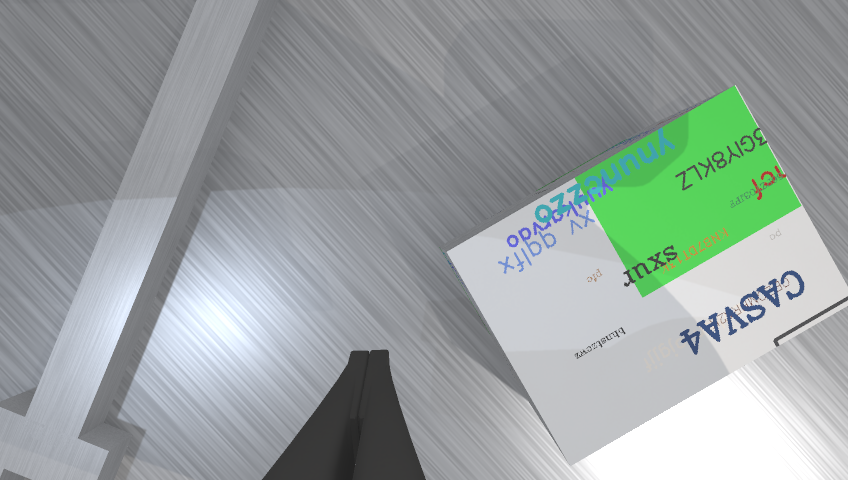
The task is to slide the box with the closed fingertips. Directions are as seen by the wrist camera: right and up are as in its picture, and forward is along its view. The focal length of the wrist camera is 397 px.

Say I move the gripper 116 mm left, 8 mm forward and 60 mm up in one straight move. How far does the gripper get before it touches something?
All the way
